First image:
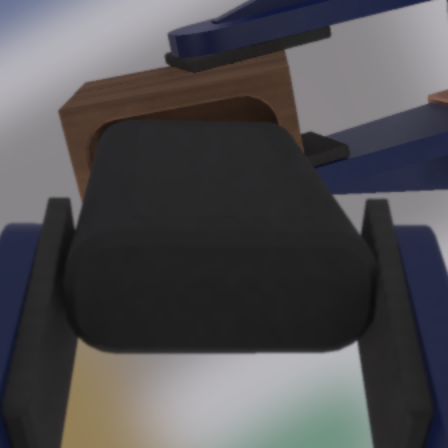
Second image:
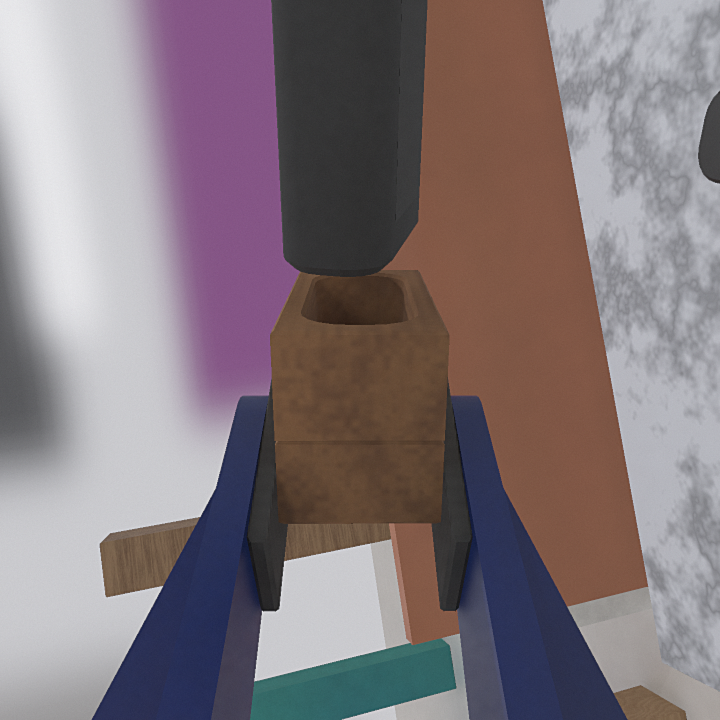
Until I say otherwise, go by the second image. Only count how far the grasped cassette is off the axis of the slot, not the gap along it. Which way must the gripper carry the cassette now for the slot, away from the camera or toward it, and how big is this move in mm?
Away from the camera, 2 mm.
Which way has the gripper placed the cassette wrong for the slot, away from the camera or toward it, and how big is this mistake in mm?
Toward the camera, 2 mm.
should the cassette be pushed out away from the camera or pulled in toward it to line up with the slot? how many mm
pushed out away from the camera, 2 mm
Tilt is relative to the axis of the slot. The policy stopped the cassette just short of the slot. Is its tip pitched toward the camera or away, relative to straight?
Its tip is pitched away from the camera.
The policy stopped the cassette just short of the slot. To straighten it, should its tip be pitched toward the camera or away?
Its tip should be pitched toward the camera.
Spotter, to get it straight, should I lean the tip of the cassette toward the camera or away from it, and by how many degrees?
Toward the camera, 6.3°
